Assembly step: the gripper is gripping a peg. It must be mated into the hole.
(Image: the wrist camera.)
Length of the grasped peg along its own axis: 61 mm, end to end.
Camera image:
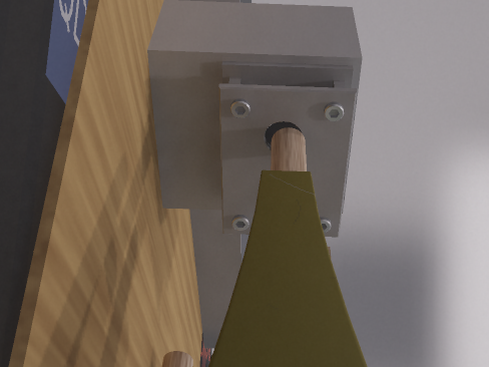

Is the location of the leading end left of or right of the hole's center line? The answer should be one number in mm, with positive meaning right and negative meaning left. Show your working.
Leading end at (288, 142), hole at (283, 138)
Gap along the axis ≈ 1.3 mm
Pushed straight in, it lands at (288, 139)
Its miss has a component of 5.1 px right
Scale that way ≈ 3.74 px/mm
Offset = 5.1 / 3.74 = 1.4 mm
Final answer: 1.4

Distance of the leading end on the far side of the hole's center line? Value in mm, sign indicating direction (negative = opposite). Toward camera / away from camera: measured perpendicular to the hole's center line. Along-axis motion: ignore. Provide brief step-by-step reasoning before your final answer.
Leading end at (288, 142), hole at (283, 138)
Gap along the axis ≈ 1.3 mm
Pushed straight in, it lands at (288, 139)
Its miss has a component of 1.6 px away from the camera
Scale that way ≈ 3.16 px/mm
Offset = 1.6 / 3.16 = 0.5 mm
Final answer: 0.5
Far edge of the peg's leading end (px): (288, 156)
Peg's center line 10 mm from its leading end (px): (288, 163)
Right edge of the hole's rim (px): (301, 137)
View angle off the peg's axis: 32 deg
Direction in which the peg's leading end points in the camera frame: [0.00, -0.63, 0.78]
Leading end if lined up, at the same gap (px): (283, 140)
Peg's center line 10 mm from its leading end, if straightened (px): (288, 164)
